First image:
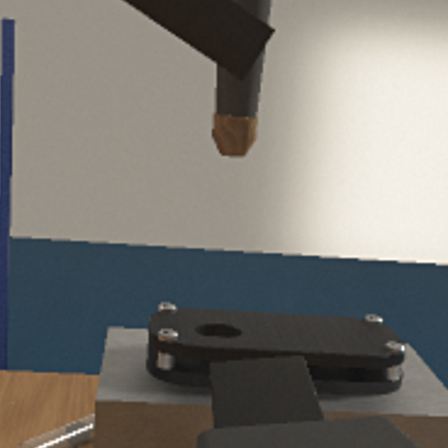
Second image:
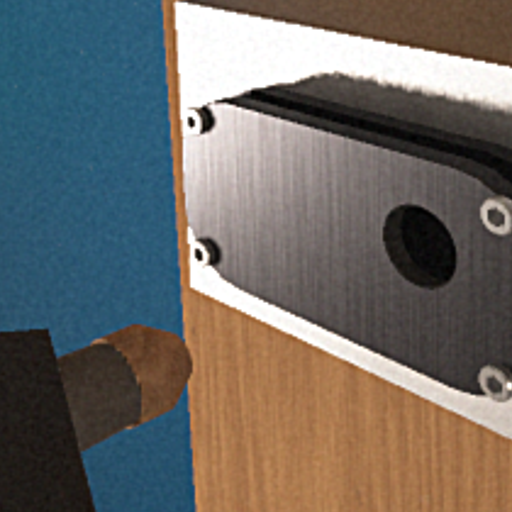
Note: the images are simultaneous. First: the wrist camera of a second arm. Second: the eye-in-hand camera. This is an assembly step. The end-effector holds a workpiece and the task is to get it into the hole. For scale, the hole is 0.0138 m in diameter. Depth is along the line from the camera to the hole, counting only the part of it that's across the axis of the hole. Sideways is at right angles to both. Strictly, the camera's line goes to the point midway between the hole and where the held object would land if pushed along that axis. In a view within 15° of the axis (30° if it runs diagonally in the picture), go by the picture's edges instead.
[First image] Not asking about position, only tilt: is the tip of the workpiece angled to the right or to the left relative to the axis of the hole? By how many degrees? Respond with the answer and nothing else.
0 degrees

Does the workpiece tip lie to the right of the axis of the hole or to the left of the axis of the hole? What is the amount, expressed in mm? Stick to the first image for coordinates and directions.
0.0 mm

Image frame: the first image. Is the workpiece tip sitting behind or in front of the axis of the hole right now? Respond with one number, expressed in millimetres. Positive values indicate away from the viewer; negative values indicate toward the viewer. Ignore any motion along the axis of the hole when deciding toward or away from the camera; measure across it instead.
0.0

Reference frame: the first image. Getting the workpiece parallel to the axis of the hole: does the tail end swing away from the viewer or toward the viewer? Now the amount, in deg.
0 degrees

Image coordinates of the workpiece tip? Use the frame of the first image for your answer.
[232, 155]

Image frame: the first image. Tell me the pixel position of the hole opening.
[218, 330]

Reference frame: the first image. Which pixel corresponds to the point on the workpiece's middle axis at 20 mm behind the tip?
[238, 84]

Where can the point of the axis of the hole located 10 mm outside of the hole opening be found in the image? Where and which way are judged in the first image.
[220, 298]

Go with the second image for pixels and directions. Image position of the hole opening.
[419, 246]

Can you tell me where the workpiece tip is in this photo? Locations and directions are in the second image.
[176, 355]

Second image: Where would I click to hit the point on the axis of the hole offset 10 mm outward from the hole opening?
[377, 265]

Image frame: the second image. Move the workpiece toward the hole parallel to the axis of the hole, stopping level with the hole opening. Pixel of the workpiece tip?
[419, 246]

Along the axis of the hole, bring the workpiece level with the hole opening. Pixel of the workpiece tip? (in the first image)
[218, 330]

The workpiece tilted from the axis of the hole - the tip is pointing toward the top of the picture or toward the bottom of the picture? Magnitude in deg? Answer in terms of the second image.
0 degrees
